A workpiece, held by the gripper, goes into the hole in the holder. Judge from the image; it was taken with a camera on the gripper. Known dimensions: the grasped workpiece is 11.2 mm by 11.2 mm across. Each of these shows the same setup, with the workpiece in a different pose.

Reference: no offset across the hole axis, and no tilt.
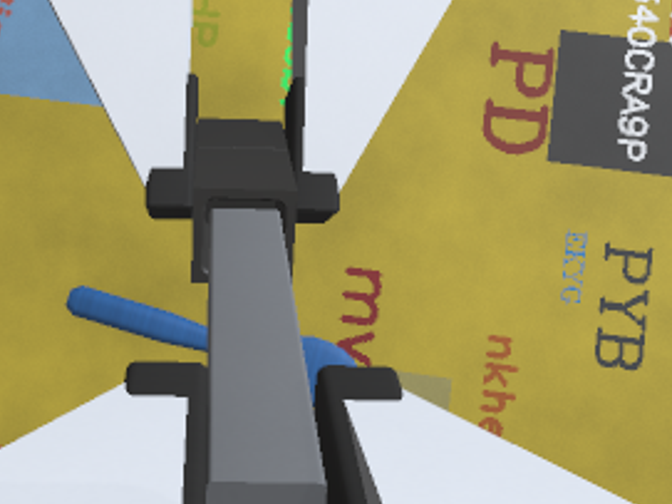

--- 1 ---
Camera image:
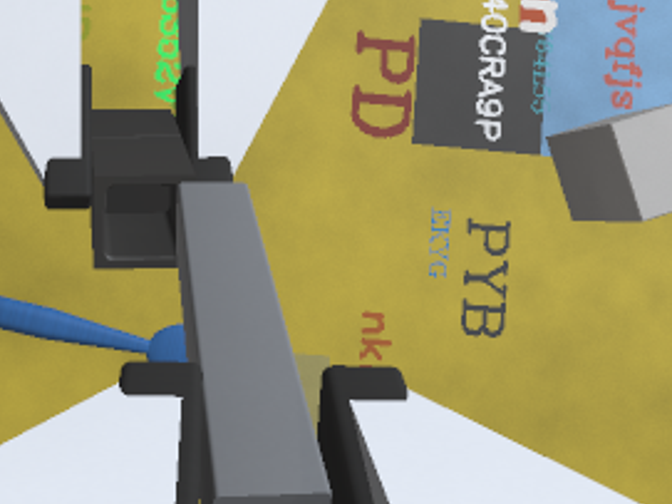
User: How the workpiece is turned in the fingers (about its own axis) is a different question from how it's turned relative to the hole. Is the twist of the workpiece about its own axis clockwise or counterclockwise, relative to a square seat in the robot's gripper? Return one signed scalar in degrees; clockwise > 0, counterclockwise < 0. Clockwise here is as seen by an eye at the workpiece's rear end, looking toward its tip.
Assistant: 1

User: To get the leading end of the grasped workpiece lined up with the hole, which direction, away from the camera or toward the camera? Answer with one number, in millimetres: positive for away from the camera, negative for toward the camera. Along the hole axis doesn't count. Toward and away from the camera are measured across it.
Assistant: 1.7

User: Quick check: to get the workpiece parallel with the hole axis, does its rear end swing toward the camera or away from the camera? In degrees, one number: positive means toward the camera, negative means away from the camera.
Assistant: 4
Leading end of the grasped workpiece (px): (211, 214)

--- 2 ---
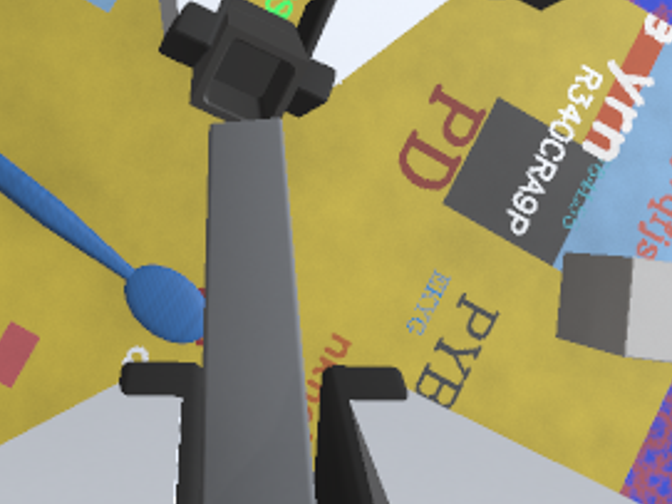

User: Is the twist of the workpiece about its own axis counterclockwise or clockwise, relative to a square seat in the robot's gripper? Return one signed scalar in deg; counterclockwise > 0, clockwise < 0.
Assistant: 8

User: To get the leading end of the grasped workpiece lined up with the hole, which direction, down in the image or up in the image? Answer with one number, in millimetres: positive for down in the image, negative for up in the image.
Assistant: -3.0

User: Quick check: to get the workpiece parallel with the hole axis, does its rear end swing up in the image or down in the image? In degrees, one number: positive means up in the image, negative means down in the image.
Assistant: 17
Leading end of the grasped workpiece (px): (248, 150)

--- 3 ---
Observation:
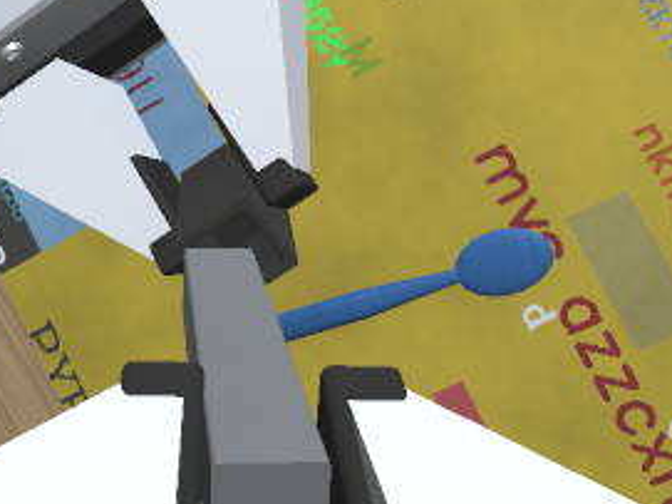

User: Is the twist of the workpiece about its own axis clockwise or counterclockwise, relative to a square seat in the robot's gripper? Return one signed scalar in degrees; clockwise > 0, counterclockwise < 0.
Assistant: 0

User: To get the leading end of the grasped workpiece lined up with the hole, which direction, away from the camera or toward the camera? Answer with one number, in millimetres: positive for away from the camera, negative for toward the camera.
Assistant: 5.2

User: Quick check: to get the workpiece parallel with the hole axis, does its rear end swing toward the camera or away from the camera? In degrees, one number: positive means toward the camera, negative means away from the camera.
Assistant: -7
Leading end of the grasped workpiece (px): (217, 281)

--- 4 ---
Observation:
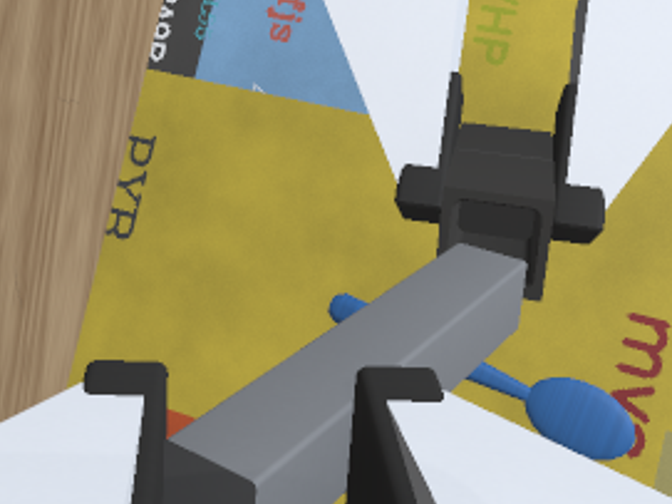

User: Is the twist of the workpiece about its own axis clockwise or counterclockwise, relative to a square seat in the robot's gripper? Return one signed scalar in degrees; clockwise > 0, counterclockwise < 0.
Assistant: 1

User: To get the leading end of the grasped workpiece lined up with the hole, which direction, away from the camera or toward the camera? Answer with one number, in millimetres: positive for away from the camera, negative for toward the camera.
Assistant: -4.6

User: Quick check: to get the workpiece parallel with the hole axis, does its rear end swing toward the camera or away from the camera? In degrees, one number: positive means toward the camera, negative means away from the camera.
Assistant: -1
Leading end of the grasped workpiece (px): (486, 285)

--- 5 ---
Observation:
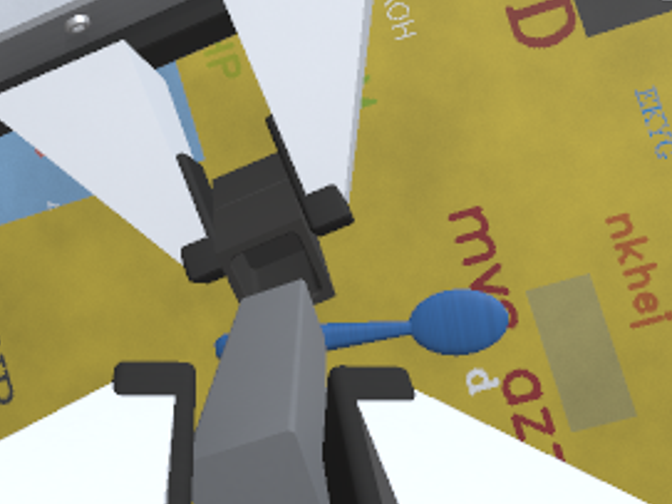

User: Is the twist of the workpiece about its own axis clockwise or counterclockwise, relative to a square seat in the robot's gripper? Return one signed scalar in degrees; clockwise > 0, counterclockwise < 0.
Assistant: -21

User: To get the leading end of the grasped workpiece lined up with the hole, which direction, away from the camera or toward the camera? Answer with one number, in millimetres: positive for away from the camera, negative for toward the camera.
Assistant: -0.2

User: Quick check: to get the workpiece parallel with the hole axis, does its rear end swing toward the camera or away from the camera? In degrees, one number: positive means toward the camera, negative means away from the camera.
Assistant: -14
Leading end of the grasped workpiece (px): (282, 321)
